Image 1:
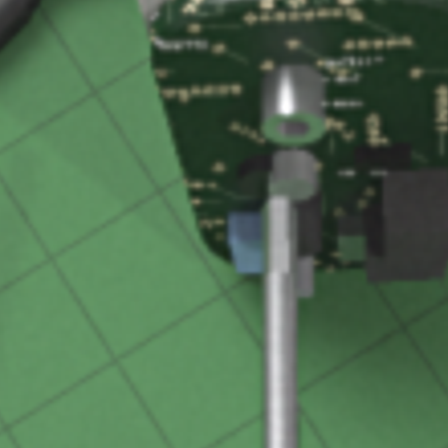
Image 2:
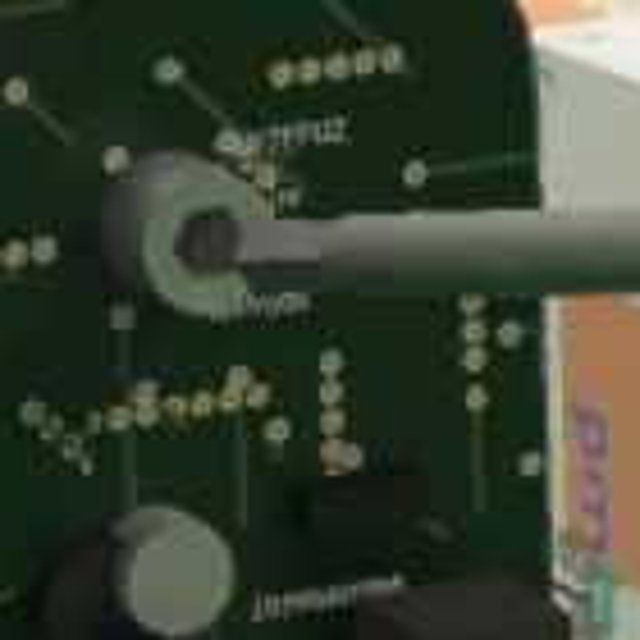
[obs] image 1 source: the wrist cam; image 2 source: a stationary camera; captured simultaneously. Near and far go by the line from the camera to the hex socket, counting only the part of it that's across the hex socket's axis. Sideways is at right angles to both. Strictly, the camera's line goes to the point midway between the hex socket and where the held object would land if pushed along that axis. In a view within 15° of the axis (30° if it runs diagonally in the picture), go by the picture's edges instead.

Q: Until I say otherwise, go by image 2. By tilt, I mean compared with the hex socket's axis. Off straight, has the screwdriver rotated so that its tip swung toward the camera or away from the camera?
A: Away from the camera
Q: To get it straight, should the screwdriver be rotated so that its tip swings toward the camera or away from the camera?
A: Toward the camera
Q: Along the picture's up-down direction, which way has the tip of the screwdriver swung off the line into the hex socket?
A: Downward
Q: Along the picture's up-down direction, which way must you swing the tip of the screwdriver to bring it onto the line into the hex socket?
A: Upward
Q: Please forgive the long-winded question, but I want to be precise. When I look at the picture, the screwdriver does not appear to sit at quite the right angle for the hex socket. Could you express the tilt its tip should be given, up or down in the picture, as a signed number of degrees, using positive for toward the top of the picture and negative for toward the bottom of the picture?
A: +11°
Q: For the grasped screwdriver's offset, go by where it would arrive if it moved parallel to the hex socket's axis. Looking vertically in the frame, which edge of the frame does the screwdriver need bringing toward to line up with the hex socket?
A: The bottom edge
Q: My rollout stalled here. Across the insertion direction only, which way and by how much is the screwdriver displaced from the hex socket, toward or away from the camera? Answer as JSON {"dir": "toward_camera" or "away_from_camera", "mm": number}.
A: {"dir": "toward_camera", "mm": 2.3}
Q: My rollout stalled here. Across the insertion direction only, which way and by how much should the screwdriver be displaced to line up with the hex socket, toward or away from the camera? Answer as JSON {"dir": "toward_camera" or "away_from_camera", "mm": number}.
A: {"dir": "away_from_camera", "mm": 2.3}
